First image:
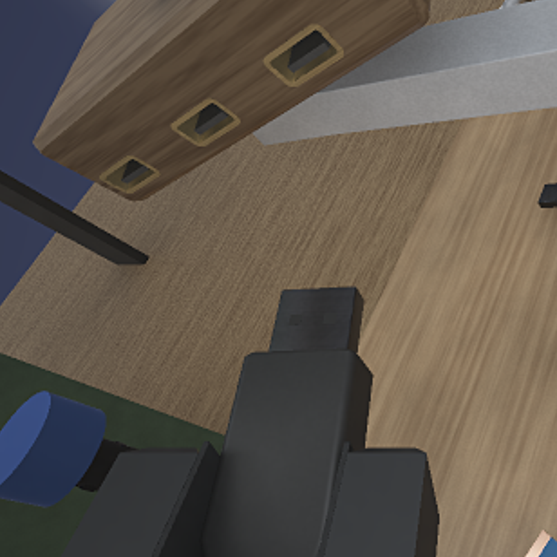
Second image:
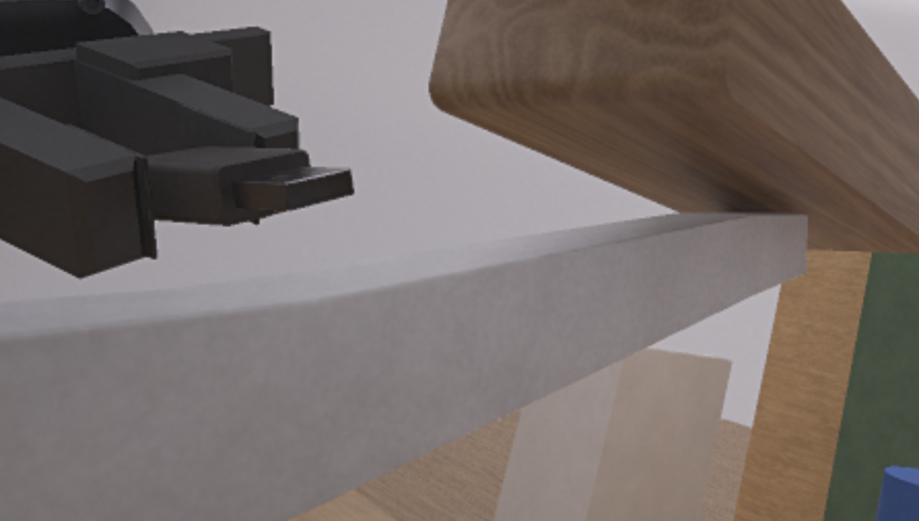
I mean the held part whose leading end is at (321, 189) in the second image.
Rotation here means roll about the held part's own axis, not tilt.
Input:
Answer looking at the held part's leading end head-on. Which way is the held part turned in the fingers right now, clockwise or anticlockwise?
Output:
clockwise

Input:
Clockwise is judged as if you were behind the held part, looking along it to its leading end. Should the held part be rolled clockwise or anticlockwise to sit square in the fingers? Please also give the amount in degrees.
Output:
clockwise, 4.2°

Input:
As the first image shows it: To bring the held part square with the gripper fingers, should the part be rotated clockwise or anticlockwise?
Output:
clockwise

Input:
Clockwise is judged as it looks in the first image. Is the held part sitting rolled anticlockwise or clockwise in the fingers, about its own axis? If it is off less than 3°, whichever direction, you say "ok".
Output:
anticlockwise
